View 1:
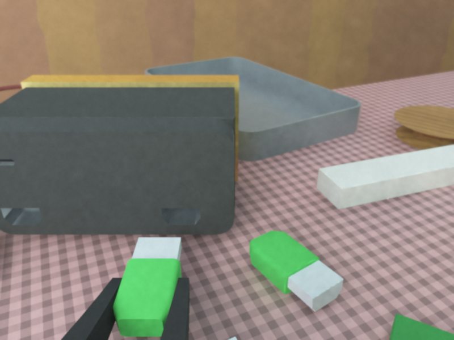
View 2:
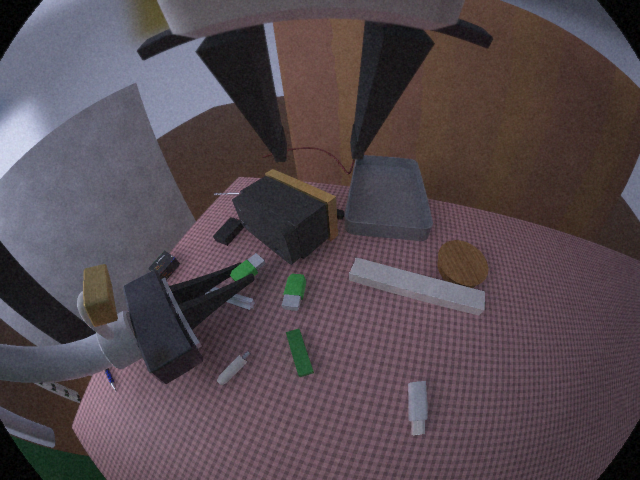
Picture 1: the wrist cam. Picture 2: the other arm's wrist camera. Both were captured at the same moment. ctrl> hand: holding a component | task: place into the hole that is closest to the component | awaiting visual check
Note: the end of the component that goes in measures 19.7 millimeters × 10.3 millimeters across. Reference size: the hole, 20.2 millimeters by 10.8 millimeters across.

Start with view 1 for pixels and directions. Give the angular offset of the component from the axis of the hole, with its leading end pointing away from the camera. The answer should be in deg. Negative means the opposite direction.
0
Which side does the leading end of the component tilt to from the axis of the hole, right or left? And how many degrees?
0 deg
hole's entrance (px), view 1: (181, 216)
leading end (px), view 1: (160, 245)
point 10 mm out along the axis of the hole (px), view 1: (179, 228)
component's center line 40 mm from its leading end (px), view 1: (144, 314)
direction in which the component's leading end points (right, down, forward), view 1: [0.00, -0.48, 0.88]
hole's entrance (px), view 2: (278, 251)
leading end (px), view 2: (261, 259)
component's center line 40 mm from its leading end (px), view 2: (238, 277)
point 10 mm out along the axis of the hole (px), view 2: (272, 255)
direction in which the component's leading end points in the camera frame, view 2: [0.68, -0.57, 0.46]
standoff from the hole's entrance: 24.1 mm
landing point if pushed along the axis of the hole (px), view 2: (274, 248)
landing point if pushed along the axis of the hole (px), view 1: (167, 215)
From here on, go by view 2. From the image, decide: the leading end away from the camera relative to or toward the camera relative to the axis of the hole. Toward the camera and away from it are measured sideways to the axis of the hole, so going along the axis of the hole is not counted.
away
